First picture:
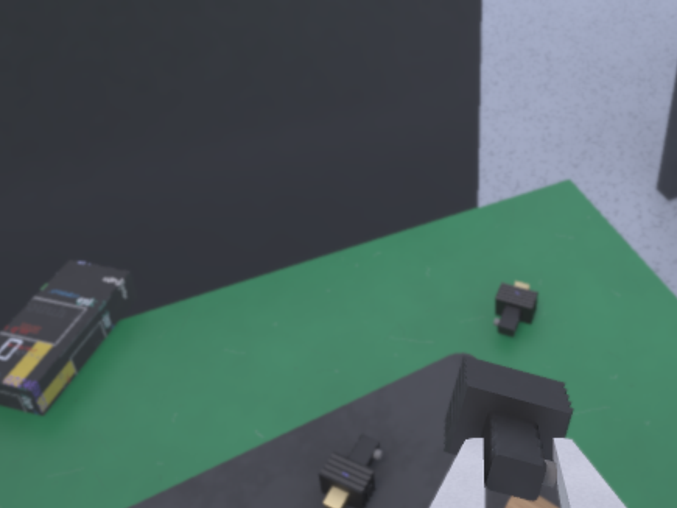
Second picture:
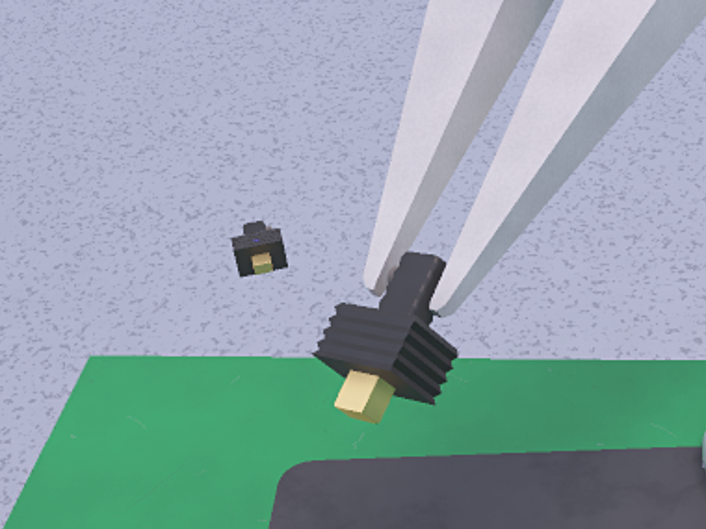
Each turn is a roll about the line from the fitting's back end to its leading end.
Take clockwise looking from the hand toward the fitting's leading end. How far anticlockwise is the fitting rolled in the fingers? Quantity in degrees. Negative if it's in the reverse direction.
-16

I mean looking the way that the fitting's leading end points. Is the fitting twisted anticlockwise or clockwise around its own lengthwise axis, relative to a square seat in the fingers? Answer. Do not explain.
clockwise

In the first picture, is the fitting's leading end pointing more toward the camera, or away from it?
away

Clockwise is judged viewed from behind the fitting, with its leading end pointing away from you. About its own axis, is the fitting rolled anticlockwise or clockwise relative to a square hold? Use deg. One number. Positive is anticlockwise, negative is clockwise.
-16

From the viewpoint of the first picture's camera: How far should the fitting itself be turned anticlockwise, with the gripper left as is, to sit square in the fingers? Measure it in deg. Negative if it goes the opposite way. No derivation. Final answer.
16
